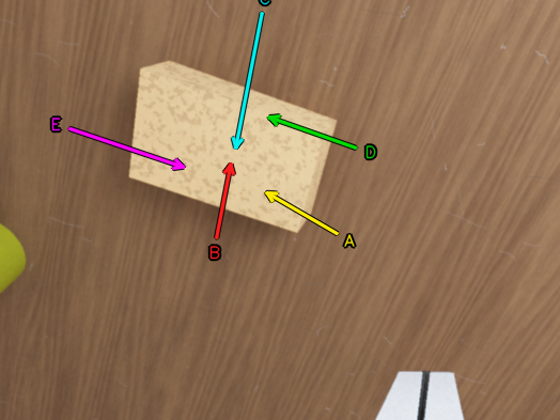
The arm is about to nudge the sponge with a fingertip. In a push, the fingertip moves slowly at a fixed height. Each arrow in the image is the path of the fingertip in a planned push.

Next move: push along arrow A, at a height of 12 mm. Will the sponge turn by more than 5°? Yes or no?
Yes
